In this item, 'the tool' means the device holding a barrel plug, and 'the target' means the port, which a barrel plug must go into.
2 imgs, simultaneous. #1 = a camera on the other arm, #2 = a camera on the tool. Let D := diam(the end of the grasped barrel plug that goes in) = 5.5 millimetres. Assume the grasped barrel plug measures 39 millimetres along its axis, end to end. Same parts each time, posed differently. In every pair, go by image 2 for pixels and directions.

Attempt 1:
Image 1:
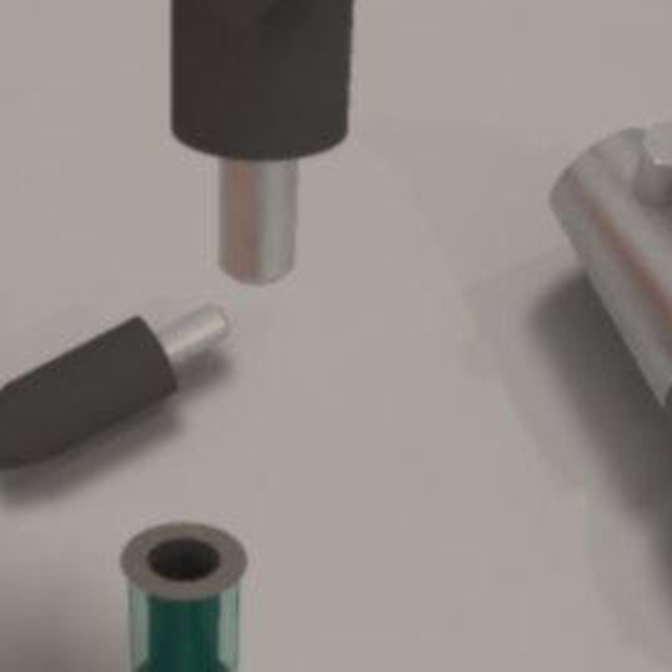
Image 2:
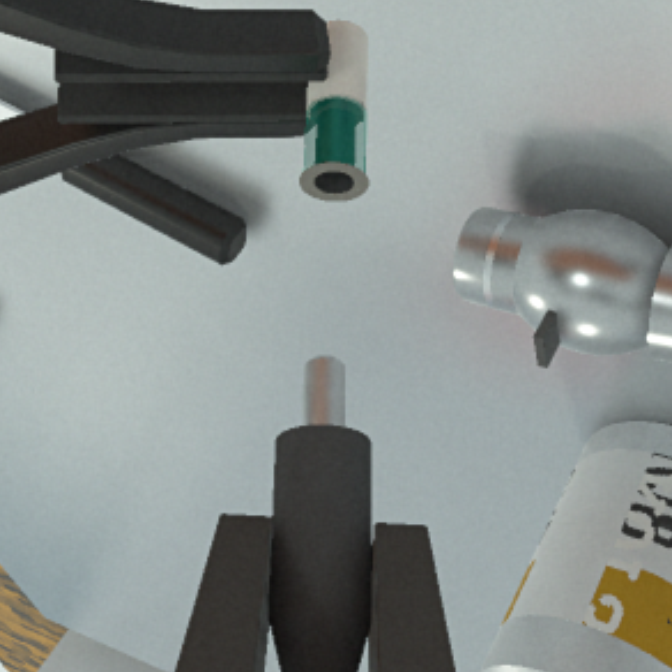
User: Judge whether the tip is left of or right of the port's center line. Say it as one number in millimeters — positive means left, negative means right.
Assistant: 0.4
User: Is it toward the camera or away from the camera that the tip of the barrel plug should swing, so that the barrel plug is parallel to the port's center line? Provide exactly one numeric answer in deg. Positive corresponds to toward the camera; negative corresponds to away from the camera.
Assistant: 0
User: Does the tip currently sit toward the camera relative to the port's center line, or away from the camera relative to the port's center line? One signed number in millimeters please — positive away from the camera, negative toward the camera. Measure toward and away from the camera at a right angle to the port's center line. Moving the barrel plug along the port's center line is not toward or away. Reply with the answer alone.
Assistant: 5.1
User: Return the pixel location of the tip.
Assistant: x=324, y=361
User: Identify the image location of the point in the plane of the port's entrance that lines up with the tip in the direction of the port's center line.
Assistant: x=330, y=201
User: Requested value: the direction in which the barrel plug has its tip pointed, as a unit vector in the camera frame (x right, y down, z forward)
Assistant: [0.03, -0.80, 0.59]
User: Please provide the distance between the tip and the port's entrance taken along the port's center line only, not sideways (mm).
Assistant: 24.9 mm

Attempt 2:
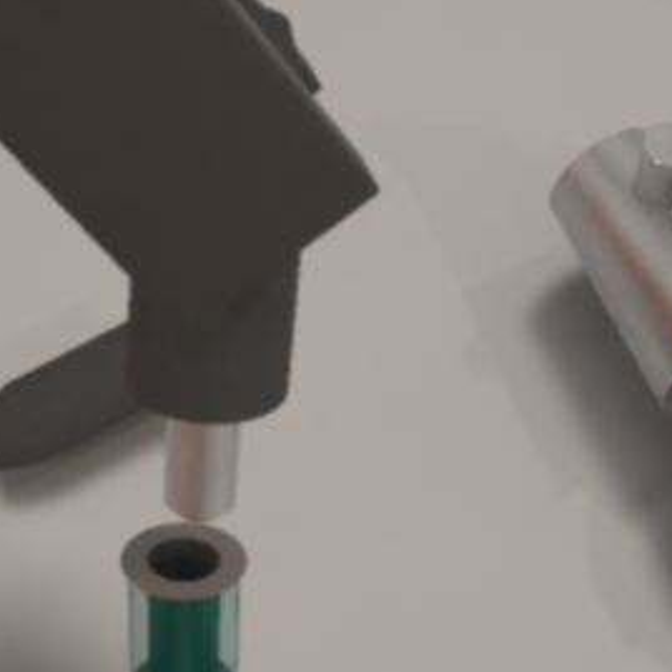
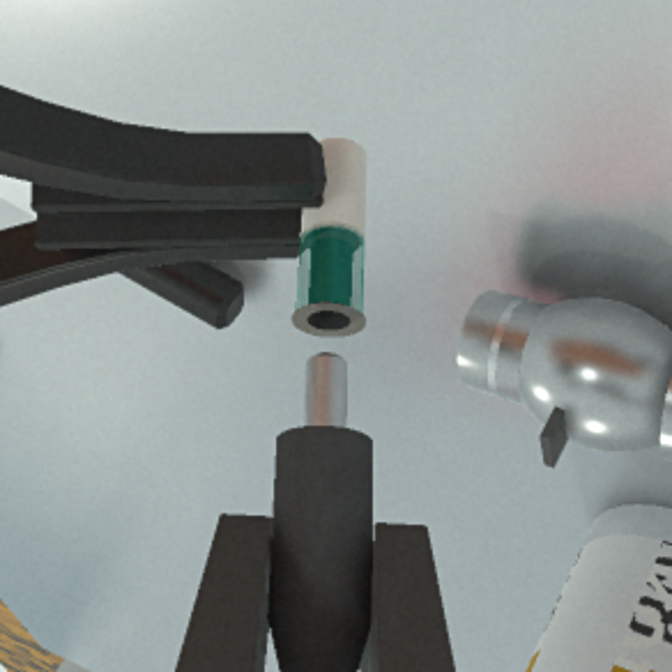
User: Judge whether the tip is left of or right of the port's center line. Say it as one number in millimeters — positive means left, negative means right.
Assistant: 0.0
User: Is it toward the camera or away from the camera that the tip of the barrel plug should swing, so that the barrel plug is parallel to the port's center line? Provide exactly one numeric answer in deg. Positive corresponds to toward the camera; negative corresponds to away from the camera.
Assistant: -3
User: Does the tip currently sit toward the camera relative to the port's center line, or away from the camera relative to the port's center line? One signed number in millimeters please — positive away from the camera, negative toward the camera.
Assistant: 1.1
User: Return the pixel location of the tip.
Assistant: x=326, y=358
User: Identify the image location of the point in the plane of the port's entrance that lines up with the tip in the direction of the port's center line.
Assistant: x=328, y=324
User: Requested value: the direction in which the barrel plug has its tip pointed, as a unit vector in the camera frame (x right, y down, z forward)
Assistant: [0.04, -0.83, 0.55]
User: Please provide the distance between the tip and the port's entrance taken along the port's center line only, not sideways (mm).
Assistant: 4.8 mm

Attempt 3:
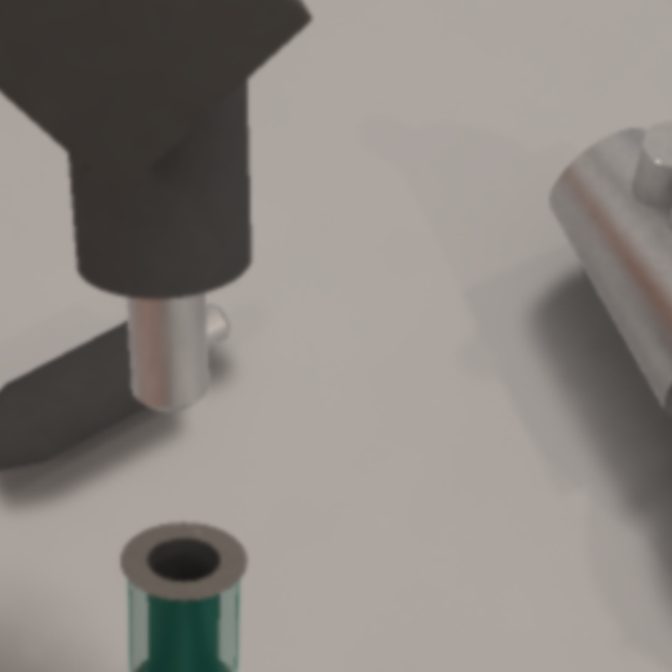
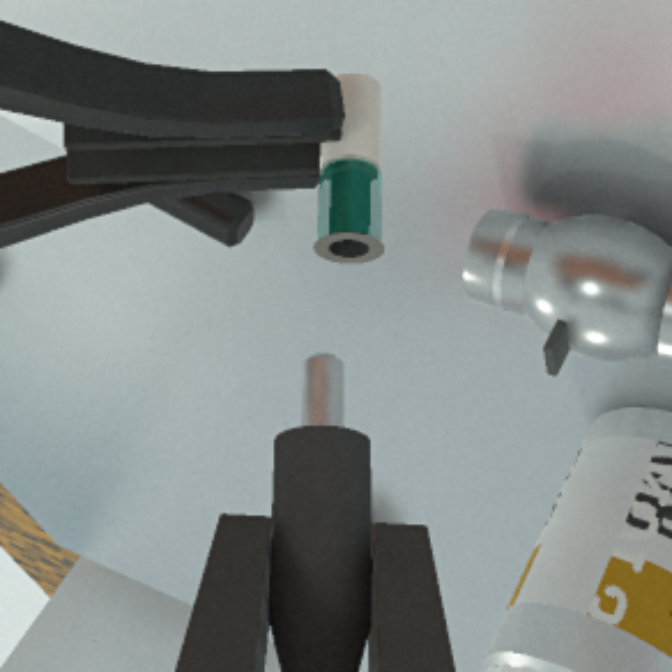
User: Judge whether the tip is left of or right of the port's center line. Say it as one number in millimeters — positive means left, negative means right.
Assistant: 3.0
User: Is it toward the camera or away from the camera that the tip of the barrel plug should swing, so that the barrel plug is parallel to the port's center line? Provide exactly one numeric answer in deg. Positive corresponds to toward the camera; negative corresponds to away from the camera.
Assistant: 2
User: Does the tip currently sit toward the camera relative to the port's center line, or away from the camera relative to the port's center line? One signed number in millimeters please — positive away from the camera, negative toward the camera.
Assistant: -1.4
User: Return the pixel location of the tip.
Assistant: x=323, y=358
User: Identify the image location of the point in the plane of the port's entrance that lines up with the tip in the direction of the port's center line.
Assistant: x=327, y=243
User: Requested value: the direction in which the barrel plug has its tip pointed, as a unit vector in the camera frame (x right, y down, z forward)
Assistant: [0.02, -0.83, 0.56]
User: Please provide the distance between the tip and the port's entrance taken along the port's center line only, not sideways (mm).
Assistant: 16.7 mm

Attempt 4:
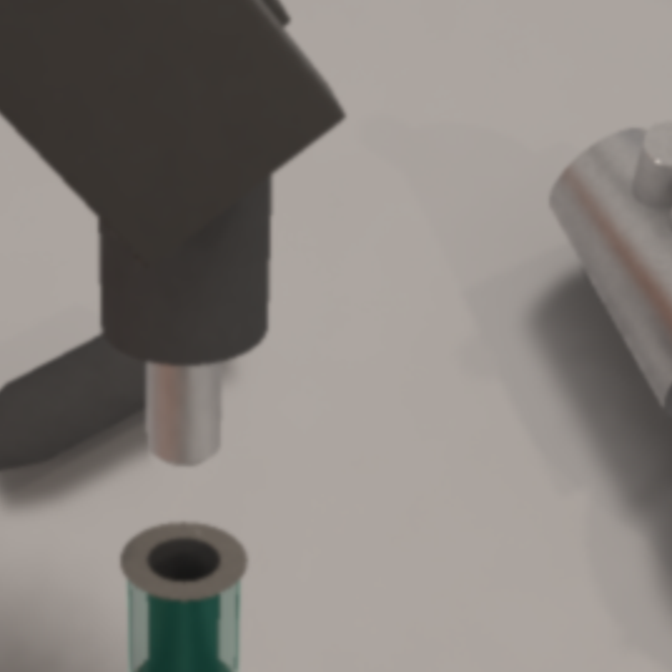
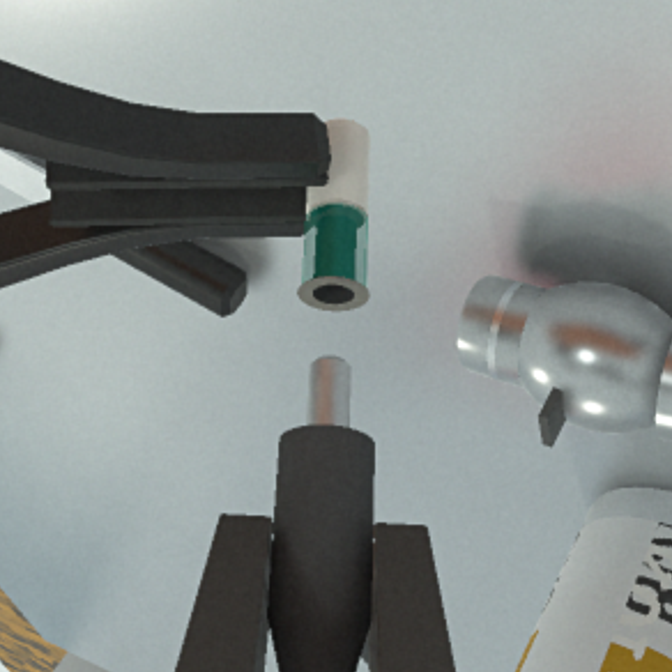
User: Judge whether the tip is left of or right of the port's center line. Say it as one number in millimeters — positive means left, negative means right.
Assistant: 0.0
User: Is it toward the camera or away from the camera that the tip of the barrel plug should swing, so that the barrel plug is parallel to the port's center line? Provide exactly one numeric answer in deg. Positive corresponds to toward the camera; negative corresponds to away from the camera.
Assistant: 0
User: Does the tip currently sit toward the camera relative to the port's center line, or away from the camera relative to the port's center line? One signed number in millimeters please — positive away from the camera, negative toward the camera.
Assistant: 0.0
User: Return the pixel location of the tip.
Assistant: x=330, y=361
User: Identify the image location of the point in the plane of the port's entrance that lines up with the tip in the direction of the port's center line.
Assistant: x=333, y=294
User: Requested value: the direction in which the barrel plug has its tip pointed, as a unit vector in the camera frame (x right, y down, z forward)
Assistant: [0.06, -0.80, 0.59]
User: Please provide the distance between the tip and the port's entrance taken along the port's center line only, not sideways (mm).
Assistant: 10.0 mm

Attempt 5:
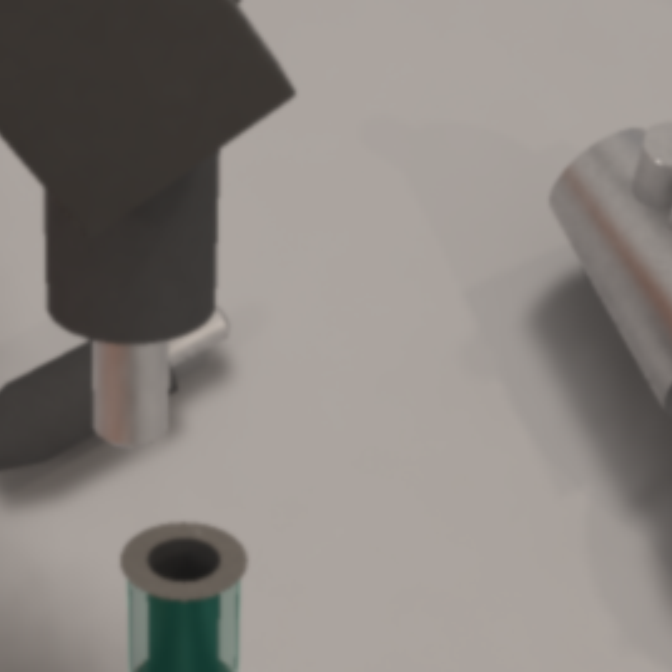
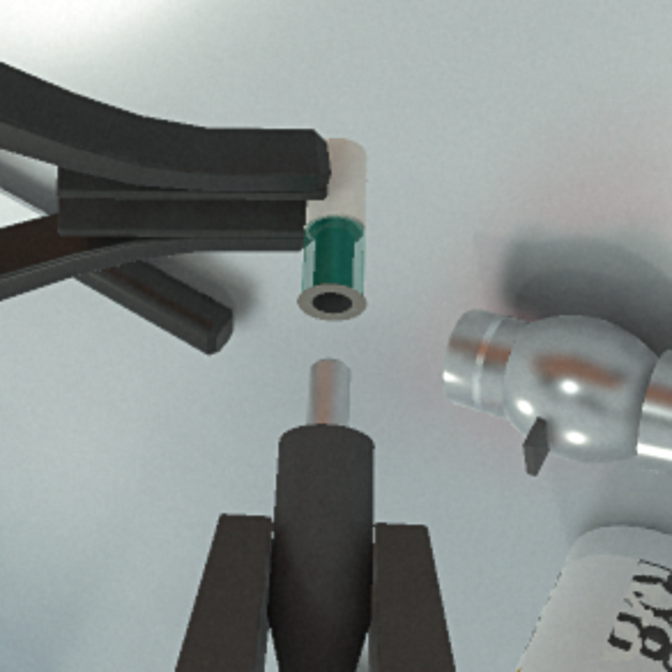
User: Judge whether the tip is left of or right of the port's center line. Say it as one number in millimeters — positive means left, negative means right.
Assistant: -0.1
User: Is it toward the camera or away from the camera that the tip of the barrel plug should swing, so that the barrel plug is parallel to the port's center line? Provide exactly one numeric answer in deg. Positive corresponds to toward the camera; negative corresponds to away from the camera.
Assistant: -1
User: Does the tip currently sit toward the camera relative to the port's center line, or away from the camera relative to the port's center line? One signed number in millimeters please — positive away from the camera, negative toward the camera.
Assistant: -4.0
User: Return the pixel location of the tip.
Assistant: x=330, y=365
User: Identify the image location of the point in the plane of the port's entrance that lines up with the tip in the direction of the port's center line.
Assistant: x=333, y=287
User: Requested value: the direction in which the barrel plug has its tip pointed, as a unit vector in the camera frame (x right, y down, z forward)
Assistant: [0.06, -0.77, 0.63]
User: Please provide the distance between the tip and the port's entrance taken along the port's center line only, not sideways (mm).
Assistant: 11.9 mm
